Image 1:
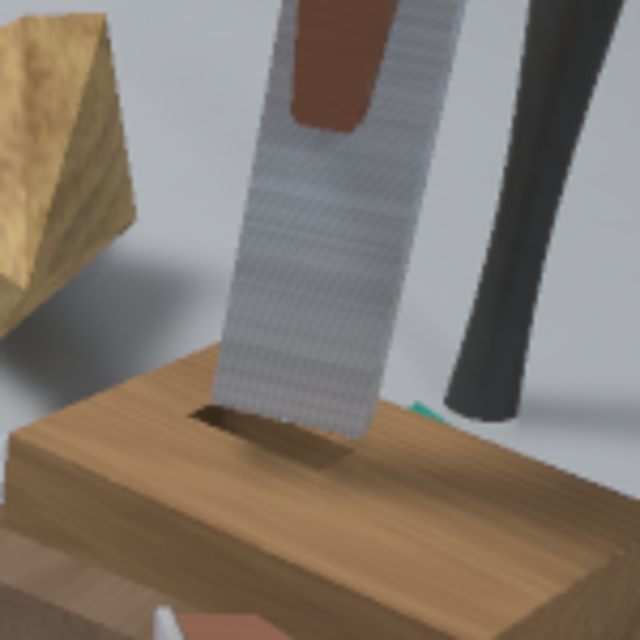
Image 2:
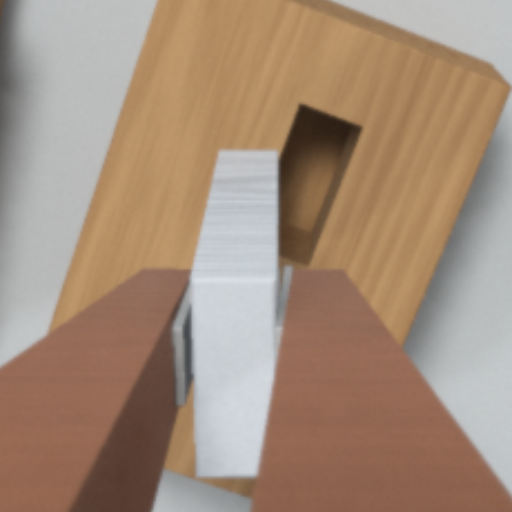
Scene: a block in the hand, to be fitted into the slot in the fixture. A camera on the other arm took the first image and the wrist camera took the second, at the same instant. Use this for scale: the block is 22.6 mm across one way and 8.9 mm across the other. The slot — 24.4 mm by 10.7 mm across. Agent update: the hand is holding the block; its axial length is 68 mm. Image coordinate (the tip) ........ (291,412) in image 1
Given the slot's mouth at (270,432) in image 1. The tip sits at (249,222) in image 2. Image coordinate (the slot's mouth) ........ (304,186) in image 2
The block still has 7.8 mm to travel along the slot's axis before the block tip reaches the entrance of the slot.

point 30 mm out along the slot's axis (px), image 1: (303,245)
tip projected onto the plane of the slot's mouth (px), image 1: (283,460)
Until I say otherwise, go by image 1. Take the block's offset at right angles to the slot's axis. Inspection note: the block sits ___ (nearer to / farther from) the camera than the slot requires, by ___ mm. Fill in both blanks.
Nearer to, 9 mm
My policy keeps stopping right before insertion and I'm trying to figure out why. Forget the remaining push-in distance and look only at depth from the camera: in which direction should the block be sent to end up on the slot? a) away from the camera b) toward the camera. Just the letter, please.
a
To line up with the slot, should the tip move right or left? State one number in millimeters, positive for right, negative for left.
-3
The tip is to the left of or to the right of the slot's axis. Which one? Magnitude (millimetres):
right, 3 mm
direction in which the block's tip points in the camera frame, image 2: [-0.04, -0.32, 0.95]
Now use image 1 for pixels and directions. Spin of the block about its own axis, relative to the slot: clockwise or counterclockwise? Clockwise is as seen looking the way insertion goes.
counterclockwise
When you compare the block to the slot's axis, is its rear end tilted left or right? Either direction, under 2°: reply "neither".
neither
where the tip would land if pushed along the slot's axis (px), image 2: (252,210)
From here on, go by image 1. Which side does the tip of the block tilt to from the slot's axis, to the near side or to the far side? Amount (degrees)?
near side, 2°
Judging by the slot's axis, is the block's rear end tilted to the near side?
no
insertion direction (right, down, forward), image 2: [0.00, -0.31, 0.95]
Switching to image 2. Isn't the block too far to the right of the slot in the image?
No
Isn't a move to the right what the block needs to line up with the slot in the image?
Yes
